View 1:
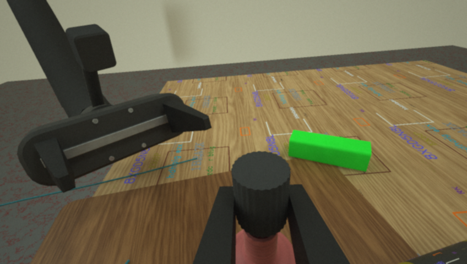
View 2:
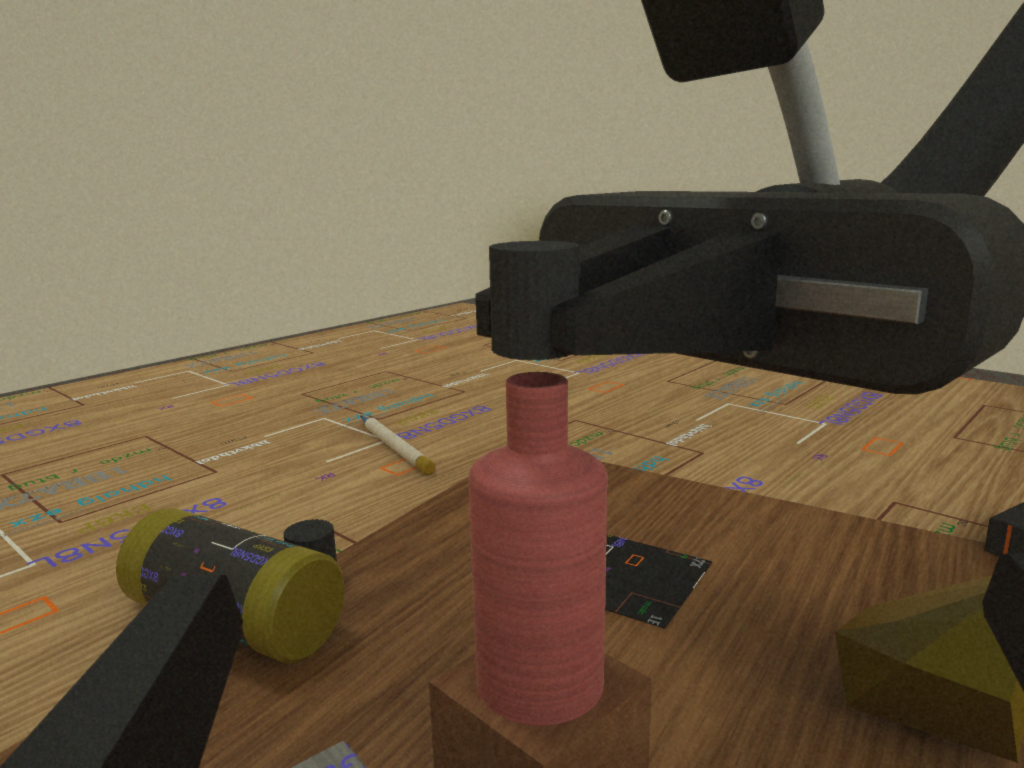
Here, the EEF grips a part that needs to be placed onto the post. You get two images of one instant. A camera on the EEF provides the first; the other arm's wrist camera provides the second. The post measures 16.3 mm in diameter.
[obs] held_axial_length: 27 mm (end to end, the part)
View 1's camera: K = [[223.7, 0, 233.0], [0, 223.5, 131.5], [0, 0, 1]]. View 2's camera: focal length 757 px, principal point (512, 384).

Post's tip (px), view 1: (260, 225)
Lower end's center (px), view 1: (261, 214)
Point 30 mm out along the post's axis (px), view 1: (259, 177)
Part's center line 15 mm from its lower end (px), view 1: (260, 190)
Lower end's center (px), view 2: (535, 349)
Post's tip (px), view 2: (536, 379)
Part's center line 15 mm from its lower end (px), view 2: (534, 291)
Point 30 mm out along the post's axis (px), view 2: (535, 264)
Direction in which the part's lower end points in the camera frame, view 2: [0.02, 0.96, 0.29]
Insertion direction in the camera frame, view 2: [0.02, 0.96, 0.28]
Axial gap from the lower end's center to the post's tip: 8.1 mm
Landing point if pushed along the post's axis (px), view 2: (535, 379)
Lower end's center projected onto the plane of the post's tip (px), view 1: (261, 225)
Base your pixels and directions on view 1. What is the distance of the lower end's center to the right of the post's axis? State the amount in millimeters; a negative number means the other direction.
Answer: 0.5
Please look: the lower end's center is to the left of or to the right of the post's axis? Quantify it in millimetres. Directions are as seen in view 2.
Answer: 0.3 mm left
